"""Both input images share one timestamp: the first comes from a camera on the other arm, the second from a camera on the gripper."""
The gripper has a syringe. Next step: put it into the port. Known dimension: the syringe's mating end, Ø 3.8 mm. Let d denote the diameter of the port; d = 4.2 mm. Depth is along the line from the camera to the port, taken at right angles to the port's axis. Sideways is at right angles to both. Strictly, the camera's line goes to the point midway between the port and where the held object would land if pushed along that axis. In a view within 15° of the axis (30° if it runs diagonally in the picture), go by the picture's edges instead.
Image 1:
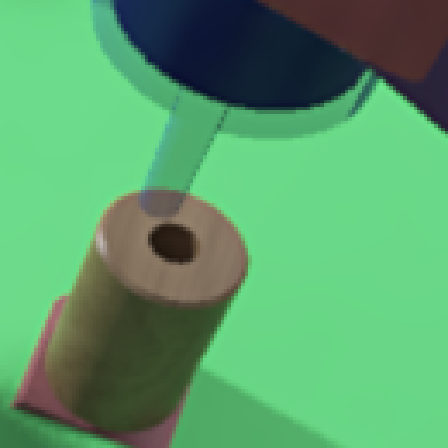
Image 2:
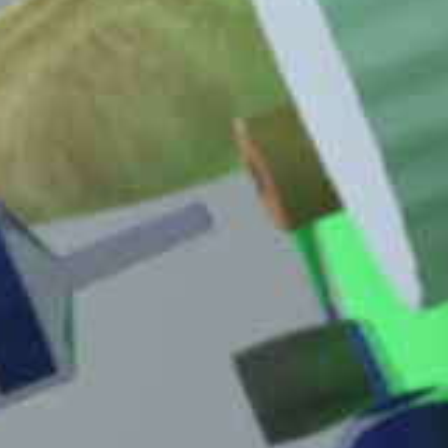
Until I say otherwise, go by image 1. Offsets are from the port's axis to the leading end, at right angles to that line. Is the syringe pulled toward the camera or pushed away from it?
pulled
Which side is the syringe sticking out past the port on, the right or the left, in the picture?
left
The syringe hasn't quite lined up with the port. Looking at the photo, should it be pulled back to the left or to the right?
It should be pulled back to the right.
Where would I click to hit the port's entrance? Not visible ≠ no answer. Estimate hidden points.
(174, 243)
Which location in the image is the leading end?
(158, 203)
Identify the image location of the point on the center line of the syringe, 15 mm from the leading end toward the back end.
(221, 61)
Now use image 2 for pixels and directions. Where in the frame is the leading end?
(207, 215)
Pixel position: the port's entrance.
(258, 177)
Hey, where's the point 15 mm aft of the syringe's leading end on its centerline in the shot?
(64, 275)
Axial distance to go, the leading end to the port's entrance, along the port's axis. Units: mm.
5.5 mm
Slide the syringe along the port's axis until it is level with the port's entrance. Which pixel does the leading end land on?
(260, 192)
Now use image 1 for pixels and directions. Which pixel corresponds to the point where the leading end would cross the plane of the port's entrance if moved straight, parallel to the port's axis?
(138, 249)
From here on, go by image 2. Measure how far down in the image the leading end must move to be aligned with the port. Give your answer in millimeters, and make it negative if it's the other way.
-1.4
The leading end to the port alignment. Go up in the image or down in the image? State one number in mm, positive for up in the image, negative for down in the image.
+1.4
